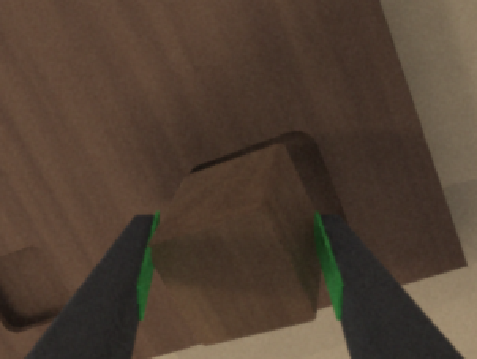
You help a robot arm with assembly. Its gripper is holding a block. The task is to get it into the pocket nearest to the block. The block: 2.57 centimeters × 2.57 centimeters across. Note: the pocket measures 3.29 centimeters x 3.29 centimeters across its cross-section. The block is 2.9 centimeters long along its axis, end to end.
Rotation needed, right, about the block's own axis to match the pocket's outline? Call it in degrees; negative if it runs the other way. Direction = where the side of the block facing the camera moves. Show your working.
Across its leading end, its midline runs from (205, 221) to (305, 190)
Matched to the pocket, that would run from (205, 220) to (306, 191)
So it's rolled about 2° left
Final answer: 2

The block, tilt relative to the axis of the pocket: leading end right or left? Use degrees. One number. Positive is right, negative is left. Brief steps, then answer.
Leading end at (254, 206)
20 mm back along its center line: (239, 256)
If it were straight, that would be at (249, 251)
The difference has a component of 10.0 px left
At about 4.95 px/mm, that's 10.0 / 4.95 = 2.0 mm
Its tail end leans asin(2.0 / 20) = 6° that way, so its leading end points right
Final answer: 6

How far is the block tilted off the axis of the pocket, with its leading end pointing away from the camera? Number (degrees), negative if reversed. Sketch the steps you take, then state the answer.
Leading end at (254, 206)
20 mm back along its center line: (239, 256)
If it were straight, that would be at (249, 251)
The difference has a component of 6.2 px away from the camera
At about 4.28 px/mm, that's 6.2 / 4.28 = 1.4 mm
Its tail end leans asin(1.4 / 20) = 4° that way, so its leading end points towards the camera
Final answer: -4

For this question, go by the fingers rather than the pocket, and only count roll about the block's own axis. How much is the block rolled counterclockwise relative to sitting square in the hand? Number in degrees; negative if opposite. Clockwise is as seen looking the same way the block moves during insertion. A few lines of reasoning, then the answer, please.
Across its leading end, its midline runs from (205, 221) to (305, 190)
Square in the fingers, that would run from (200, 201) to (310, 212)
So it's rolled about 26° counterclockwise
Final answer: 26

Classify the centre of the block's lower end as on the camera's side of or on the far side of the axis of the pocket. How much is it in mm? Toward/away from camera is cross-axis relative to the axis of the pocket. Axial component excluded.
Camera's side, 3.0 mm
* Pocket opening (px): (268, 208)
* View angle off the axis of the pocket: 27°
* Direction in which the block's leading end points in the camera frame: [0.20, -0.43, 0.88]
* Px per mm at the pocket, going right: 4.2
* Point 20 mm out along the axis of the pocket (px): (266, 250)
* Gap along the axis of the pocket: 5.9 mm
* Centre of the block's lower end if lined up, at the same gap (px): (268, 219)
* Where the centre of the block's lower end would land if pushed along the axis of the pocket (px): (255, 195)
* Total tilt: 7°
